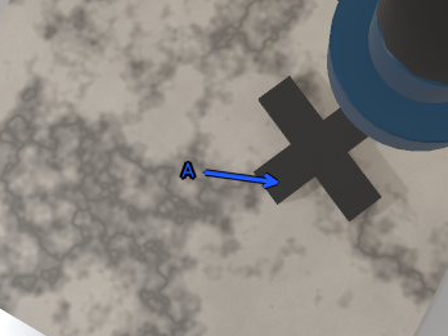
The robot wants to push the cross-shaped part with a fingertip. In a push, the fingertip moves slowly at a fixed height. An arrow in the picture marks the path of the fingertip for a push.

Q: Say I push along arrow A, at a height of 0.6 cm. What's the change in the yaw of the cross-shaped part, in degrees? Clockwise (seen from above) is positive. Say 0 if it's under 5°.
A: -13
